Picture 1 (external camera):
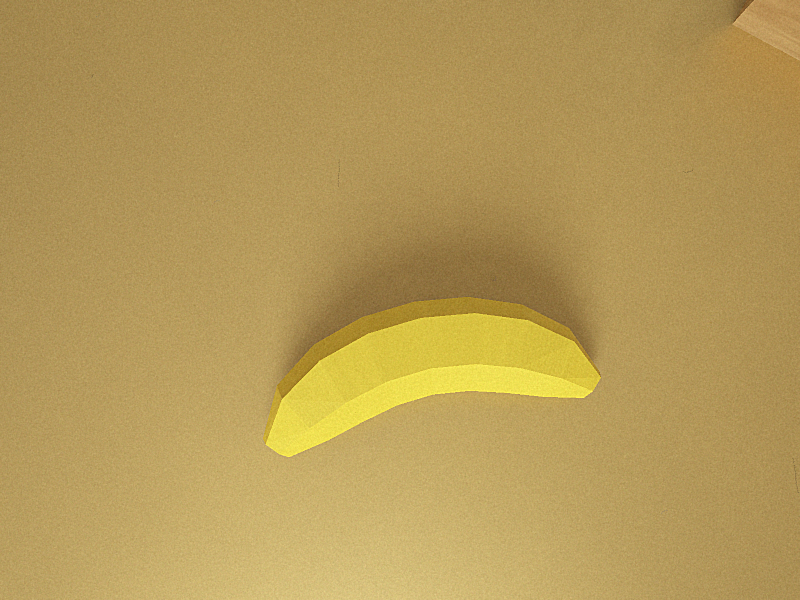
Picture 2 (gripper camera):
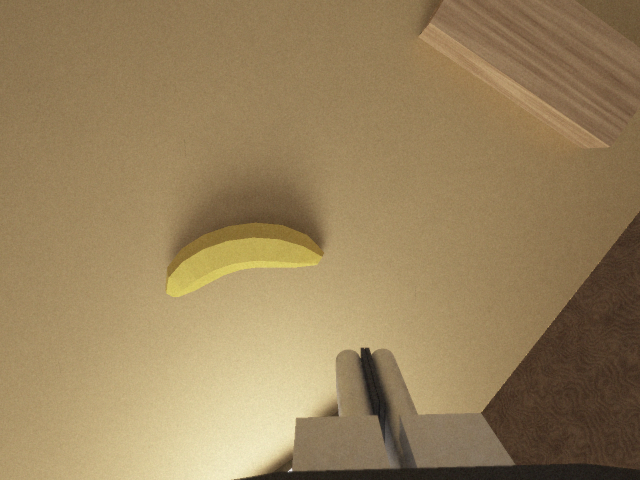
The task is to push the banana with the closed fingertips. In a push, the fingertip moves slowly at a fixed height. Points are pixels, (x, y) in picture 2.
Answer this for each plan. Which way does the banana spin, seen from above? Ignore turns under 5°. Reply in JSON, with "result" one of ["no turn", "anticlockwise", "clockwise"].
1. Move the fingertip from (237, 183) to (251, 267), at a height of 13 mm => {"result": "clockwise"}
